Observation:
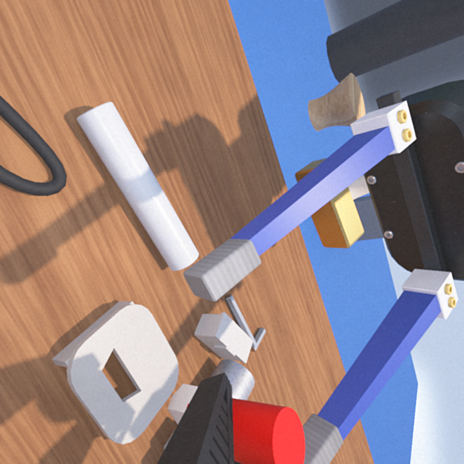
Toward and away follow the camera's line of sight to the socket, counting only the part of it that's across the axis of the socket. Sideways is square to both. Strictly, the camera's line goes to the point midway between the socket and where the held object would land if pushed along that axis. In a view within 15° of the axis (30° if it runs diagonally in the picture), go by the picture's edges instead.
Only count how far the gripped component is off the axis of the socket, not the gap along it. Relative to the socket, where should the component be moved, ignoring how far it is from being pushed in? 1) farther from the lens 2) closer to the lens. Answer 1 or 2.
2

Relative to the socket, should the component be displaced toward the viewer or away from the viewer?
Toward the viewer

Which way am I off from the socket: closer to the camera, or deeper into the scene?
Deeper into the scene.

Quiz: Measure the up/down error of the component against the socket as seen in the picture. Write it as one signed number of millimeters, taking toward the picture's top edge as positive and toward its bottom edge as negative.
-7 mm

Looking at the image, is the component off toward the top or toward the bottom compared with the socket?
It's off toward the bottom of the image.

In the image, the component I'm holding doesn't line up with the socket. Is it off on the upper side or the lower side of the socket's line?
lower
